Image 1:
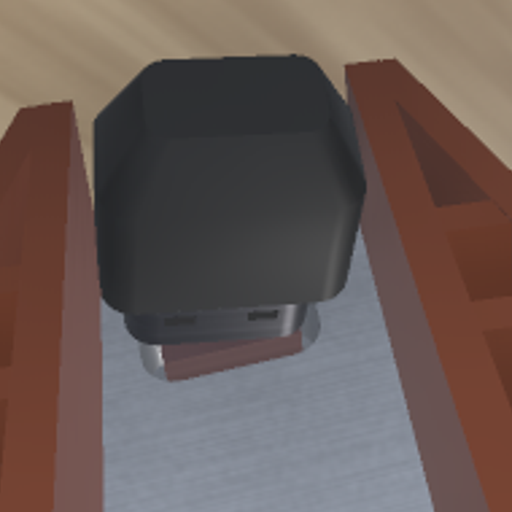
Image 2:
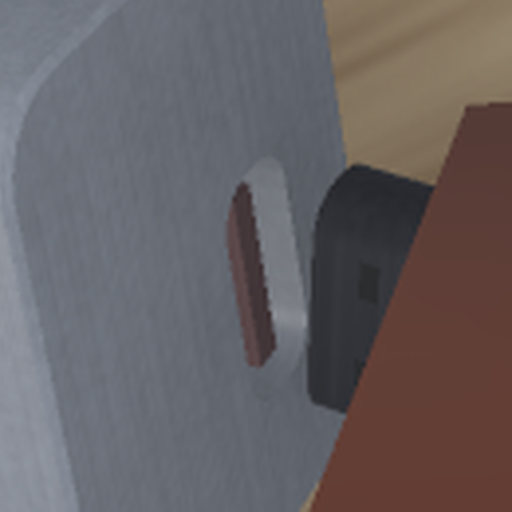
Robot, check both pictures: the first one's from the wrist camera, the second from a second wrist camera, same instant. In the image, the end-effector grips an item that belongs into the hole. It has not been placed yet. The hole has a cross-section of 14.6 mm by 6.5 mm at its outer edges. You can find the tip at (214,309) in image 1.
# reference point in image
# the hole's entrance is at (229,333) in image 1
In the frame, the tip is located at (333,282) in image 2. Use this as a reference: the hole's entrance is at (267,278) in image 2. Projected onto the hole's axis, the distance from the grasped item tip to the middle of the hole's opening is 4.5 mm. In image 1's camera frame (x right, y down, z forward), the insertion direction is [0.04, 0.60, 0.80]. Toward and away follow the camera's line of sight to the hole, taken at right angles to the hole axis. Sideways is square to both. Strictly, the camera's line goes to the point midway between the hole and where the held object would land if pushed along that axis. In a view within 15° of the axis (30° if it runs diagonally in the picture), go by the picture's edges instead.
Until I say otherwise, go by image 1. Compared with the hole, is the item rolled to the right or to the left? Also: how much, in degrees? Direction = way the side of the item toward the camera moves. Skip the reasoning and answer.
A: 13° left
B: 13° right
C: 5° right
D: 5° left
D
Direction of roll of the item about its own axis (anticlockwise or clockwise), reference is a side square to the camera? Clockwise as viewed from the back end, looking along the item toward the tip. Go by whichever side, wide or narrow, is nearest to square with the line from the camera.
anticlockwise
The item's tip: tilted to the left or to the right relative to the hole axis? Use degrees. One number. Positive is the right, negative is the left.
-8
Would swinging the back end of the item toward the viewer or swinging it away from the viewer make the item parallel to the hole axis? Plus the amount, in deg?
0°
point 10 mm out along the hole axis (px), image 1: (218,265)
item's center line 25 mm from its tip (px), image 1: (234,99)
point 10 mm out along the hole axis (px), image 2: (427,308)
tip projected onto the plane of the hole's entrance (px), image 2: (263,269)
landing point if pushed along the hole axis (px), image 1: (219,338)
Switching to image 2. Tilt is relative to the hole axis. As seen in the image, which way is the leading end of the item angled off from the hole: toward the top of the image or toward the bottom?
top
